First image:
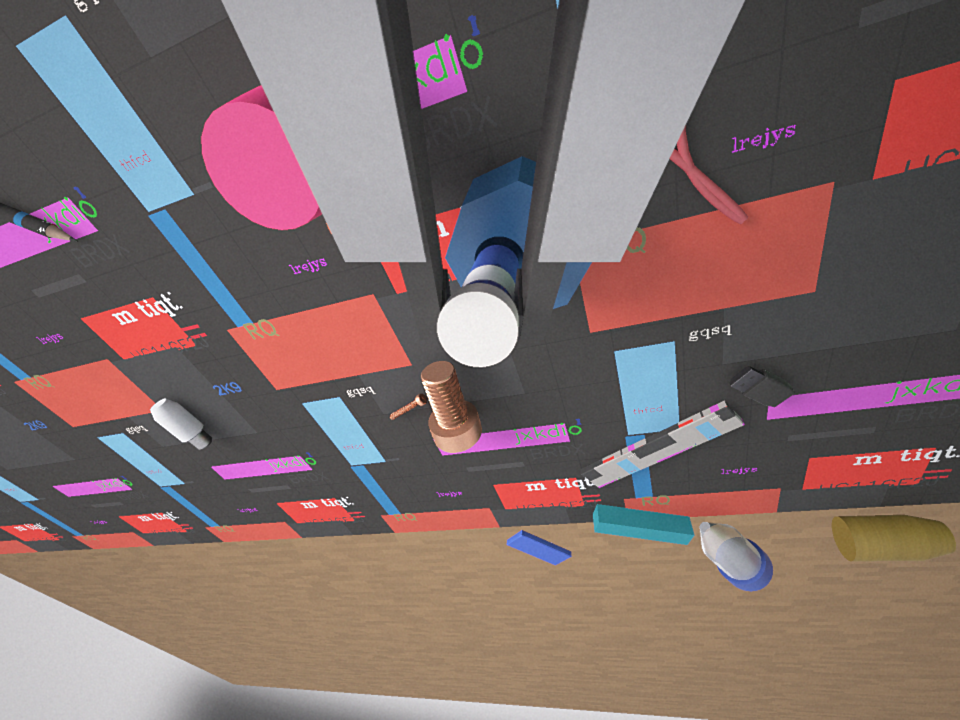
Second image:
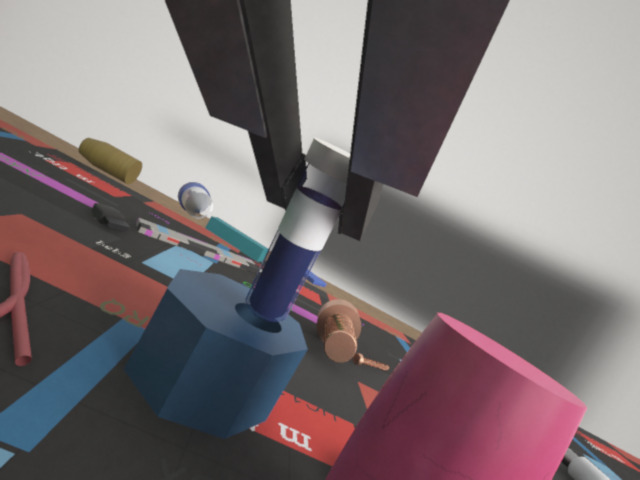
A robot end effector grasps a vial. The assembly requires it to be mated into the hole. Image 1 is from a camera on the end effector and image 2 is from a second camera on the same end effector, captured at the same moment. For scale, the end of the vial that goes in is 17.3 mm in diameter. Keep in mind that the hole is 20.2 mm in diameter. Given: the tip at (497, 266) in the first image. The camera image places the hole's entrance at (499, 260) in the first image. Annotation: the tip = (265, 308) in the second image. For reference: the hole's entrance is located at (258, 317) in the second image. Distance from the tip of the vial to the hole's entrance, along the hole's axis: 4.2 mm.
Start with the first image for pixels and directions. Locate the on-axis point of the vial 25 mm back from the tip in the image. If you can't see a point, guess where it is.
(491, 285)
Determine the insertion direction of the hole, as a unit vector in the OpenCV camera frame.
[0.12, -0.64, 0.76]
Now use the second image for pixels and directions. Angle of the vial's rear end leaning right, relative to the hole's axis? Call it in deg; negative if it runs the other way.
-3
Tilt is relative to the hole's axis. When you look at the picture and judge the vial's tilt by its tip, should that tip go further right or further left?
The tip should go further left.
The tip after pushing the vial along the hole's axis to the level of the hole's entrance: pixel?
(260, 317)
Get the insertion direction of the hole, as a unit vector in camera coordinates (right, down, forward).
[-0.49, 0.87, 0.08]
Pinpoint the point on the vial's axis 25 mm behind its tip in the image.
(292, 254)
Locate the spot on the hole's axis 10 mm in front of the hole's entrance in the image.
(271, 295)
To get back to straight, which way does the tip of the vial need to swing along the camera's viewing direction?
Toward the camera
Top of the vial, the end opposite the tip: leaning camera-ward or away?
Camera-ward
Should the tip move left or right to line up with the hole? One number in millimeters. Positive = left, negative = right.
+0.7
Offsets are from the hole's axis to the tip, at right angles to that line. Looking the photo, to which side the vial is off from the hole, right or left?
Right
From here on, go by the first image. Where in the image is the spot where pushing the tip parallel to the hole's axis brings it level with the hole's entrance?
(498, 261)
